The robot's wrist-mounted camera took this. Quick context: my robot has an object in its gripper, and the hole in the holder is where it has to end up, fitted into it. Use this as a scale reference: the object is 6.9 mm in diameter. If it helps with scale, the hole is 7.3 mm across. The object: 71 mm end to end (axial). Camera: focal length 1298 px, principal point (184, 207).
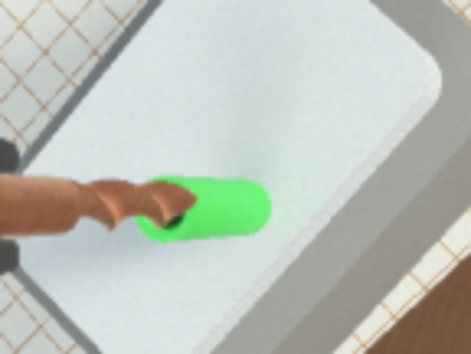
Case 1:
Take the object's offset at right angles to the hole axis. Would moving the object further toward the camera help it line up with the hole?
No
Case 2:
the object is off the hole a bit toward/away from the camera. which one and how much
toward, 13.8 mm
